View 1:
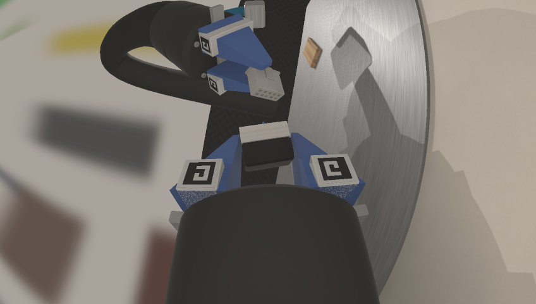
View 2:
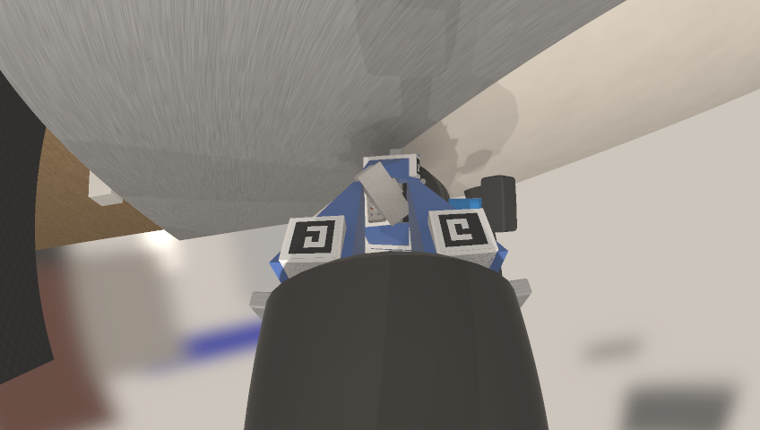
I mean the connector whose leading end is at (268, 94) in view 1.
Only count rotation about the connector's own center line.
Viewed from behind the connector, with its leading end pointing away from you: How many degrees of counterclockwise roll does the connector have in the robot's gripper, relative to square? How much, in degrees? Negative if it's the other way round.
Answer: 32

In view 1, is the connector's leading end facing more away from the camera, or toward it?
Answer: Toward

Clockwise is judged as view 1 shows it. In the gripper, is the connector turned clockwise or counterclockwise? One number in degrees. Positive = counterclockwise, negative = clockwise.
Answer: -32

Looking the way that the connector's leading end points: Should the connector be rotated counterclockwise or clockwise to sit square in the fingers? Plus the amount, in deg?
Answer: Clockwise, 32°

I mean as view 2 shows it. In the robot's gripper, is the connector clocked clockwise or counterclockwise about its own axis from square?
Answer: Counterclockwise
